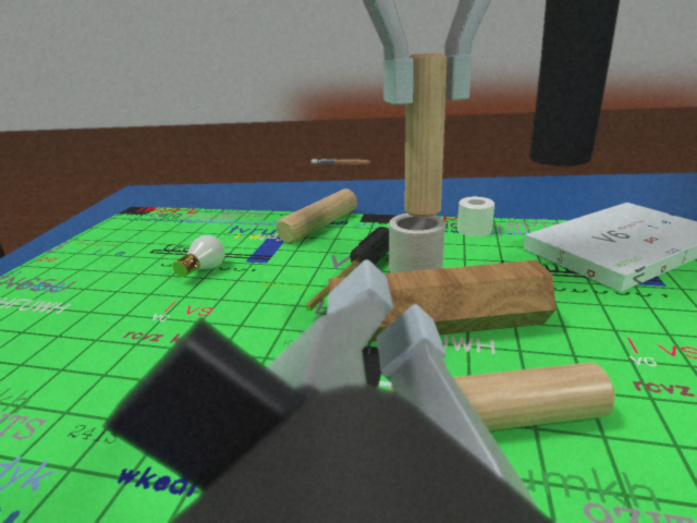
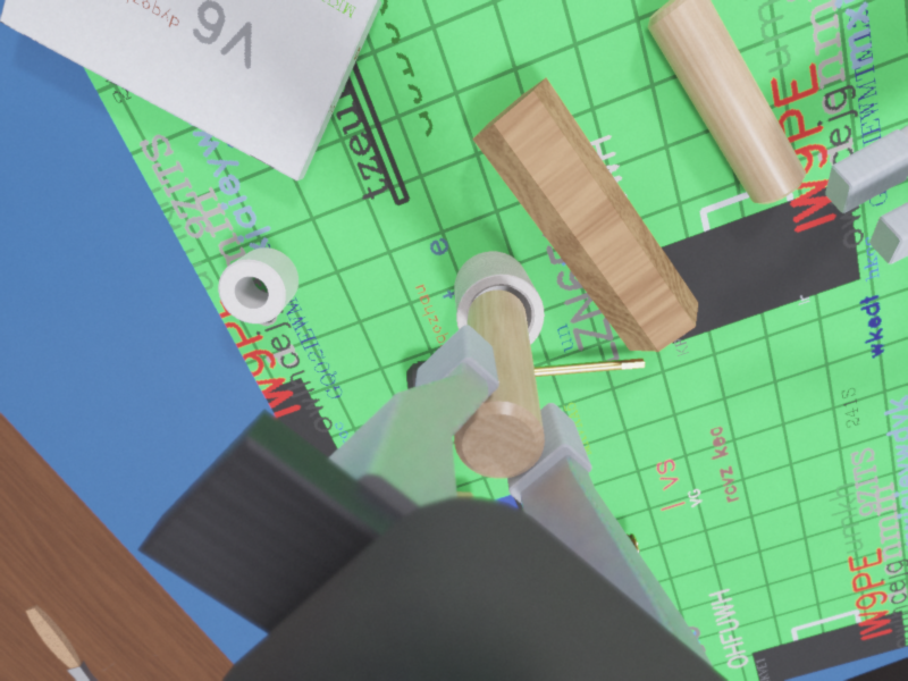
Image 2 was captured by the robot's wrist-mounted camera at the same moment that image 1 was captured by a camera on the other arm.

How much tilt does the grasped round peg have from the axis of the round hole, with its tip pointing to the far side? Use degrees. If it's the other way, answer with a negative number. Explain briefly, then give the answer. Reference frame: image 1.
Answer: If it were straight, the grasped round peg would be seen about 69° from end-on
It's seen about 75° from end-on
Its tail end leans 75 - 69 = 6° to the far side, so its tip points to the near side
=> -6
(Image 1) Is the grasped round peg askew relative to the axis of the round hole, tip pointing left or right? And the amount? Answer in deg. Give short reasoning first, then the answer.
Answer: Tip at (422, 213)
50 mm back along its center line: (424, 122)
If it were straight, that would be at (425, 123)
The difference has a component of 0.2 px left
At about 1.91 px/mm, that's 0.2 / 1.91 = 0.1 mm
Its tail end leans asin(0.1 / 50) = 0° that way
=> 0°
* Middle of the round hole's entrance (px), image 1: (417, 222)
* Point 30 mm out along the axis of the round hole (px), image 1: (418, 171)
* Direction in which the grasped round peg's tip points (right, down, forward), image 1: [0.03, 0.93, 0.36]
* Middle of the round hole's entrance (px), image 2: (500, 317)
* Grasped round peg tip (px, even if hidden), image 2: (496, 315)
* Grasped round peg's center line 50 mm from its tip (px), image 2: (497, 379)
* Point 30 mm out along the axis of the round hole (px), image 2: (509, 347)
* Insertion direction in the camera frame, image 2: [-0.02, -0.35, 0.94]
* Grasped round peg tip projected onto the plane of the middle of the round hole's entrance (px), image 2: (495, 311)
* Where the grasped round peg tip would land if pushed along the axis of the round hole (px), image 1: (422, 221)
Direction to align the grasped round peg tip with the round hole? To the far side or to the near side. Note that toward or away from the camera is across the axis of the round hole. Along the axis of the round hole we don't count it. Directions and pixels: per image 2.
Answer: Far side
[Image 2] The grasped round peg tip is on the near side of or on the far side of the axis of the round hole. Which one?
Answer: Near side
